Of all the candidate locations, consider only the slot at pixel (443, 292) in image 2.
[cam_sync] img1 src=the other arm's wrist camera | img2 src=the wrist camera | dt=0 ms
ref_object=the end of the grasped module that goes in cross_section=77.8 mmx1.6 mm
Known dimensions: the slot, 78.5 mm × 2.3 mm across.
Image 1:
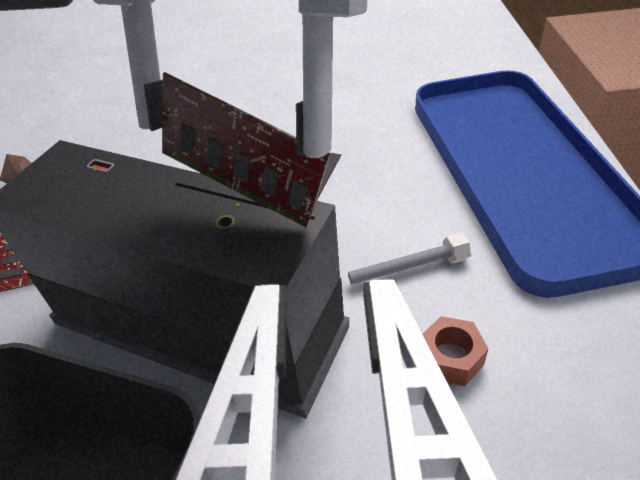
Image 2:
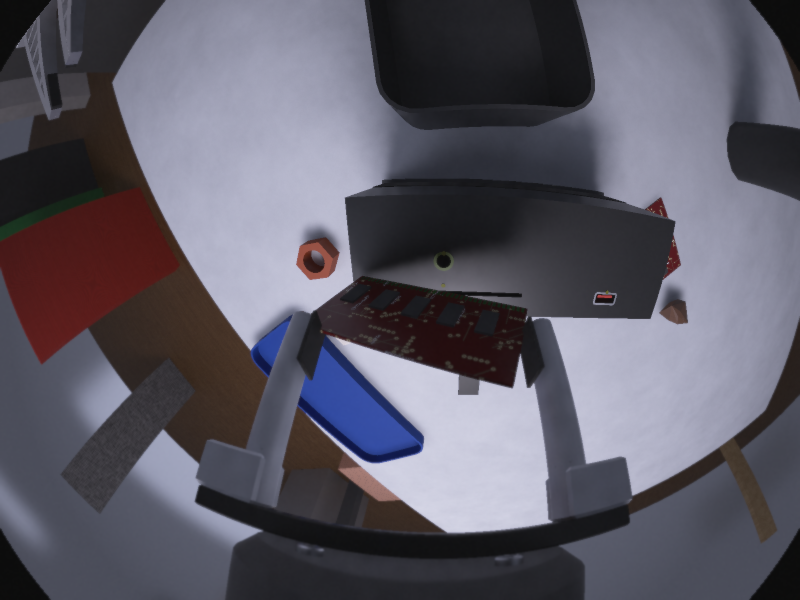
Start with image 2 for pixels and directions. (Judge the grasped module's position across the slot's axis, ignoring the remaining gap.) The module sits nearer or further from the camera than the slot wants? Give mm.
Nearer, 6.5 mm.

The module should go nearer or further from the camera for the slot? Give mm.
Further, 6.5 mm.

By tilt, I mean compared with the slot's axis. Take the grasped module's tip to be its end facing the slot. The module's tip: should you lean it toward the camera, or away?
away

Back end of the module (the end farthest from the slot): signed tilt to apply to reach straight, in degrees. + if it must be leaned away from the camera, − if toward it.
-3.1°

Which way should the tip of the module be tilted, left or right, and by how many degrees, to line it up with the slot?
Left, 17.1 degrees

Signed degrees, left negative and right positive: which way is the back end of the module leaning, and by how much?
-17.1°

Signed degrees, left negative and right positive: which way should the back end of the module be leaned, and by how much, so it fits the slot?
+17.1°

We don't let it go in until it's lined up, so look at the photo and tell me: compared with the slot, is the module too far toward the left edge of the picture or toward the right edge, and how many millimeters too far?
Toward the left edge, 2.3 mm

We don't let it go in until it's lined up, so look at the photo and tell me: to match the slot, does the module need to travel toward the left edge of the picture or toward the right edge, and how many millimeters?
Toward the right edge, 2.3 mm

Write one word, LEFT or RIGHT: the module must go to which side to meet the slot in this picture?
RIGHT

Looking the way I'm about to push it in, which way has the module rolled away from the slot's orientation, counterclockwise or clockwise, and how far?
Clockwise, 1.8°.

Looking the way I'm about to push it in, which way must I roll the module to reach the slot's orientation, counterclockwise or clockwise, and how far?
Counterclockwise, 1.8°.
